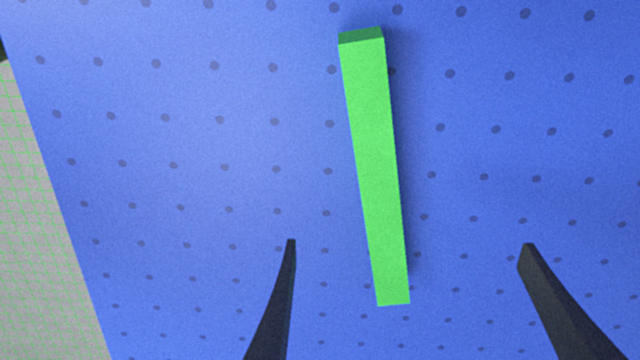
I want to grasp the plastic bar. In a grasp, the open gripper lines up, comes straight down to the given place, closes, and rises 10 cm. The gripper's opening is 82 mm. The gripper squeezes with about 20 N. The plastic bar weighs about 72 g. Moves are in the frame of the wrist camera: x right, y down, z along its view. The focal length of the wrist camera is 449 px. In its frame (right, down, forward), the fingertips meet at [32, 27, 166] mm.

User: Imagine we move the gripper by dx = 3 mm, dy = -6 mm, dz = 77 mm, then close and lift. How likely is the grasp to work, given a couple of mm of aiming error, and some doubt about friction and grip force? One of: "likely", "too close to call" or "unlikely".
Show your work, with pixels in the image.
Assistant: Open fingertips: [309, 217] and [461, 219]
Their height above the table: 31 mm
Way in: clear.
Between the pads: nothing. They close 9 mm short of it.
Answer: unlikely

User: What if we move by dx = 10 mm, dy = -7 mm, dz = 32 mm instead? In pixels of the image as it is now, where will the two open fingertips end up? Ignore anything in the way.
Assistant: [322, 224] and [510, 227]

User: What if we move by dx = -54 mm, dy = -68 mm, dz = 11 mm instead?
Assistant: [161, 74] and [368, 75]
